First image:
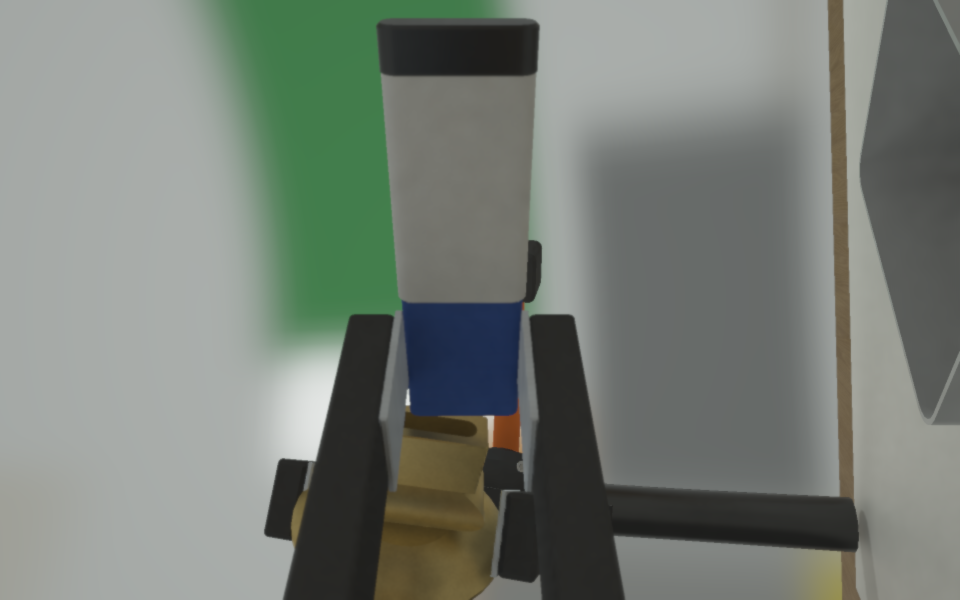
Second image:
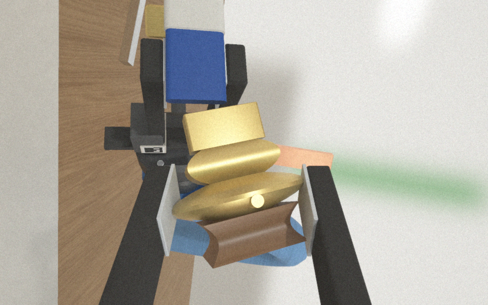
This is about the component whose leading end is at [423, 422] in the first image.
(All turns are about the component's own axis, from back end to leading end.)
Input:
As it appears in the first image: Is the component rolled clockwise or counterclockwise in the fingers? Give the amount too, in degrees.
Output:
Counterclockwise, 14.0 degrees
